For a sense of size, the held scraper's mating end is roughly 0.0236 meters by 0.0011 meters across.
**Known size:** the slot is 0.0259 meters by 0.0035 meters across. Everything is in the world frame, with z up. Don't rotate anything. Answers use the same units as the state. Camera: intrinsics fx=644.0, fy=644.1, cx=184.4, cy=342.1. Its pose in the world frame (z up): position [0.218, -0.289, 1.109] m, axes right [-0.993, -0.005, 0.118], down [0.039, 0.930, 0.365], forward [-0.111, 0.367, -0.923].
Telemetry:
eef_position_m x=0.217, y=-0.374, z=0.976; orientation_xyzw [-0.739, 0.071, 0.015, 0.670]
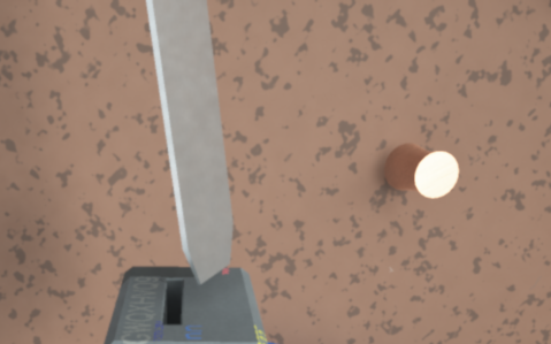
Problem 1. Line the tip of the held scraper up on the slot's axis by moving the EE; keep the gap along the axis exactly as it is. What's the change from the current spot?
x=0.009, y=0.000, z=0.004
